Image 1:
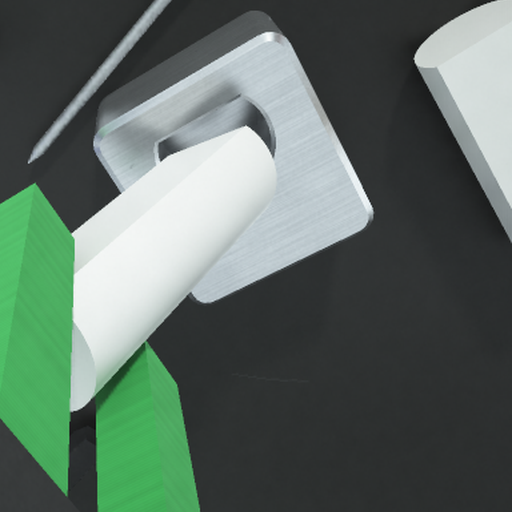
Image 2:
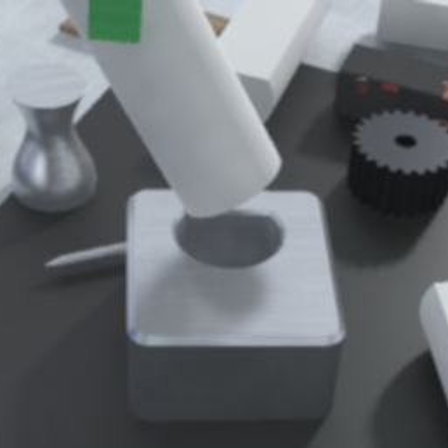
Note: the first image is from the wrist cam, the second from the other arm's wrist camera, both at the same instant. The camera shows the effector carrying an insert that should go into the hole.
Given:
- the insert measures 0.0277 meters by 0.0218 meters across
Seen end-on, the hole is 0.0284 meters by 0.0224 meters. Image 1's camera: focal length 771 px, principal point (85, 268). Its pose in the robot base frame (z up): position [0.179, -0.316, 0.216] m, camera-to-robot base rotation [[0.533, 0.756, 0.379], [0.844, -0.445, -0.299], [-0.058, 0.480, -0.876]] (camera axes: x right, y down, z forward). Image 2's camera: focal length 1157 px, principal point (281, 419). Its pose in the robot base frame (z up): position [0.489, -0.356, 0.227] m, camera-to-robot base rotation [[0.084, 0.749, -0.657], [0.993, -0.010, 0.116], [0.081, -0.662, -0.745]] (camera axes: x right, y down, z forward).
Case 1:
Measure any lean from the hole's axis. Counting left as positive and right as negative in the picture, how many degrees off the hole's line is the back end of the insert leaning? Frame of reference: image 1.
31°
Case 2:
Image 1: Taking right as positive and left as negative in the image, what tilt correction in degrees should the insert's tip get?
-31°
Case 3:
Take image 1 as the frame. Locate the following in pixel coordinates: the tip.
(220, 171)
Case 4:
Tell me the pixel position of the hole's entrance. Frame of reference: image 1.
(214, 148)
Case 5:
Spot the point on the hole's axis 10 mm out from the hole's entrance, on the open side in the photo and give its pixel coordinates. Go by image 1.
(218, 162)
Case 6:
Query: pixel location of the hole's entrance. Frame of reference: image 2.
(229, 231)
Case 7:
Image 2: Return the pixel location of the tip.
(231, 183)
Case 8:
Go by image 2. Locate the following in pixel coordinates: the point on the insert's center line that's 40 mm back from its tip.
(154, 46)
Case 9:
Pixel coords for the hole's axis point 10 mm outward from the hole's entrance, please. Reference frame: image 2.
(230, 200)
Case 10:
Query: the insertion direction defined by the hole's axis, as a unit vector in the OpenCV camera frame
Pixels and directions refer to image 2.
[-0.08, 0.66, 0.74]
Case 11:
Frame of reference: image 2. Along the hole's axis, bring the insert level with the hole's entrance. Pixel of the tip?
(229, 230)
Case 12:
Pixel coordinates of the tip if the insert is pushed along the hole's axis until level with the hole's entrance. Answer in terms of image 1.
(214, 148)
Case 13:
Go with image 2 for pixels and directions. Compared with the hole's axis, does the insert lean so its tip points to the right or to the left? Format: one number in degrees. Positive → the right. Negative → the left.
30
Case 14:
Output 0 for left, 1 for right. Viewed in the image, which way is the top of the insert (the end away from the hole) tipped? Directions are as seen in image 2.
0
